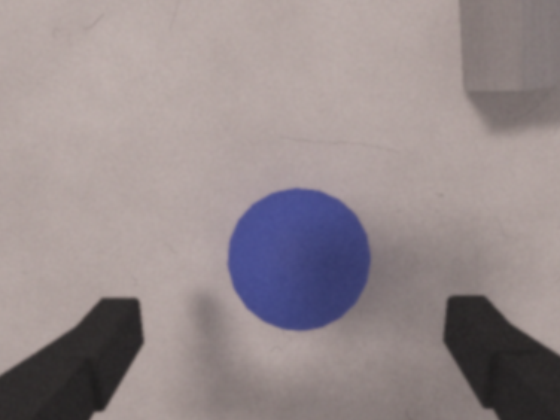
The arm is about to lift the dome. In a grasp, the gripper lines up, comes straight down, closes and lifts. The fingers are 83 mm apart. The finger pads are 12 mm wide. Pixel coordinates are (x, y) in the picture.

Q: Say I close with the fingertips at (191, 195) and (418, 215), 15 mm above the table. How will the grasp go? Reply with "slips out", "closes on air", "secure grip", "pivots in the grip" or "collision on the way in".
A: slips out
